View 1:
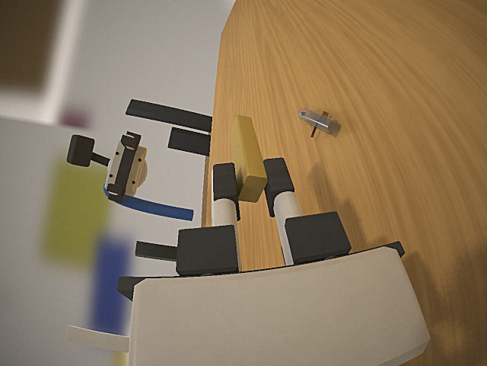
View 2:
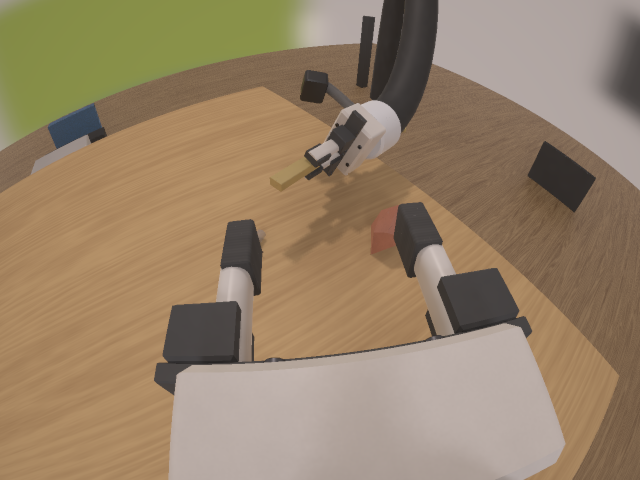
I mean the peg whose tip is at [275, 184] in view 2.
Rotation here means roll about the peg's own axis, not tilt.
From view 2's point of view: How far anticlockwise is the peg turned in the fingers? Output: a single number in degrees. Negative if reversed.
20
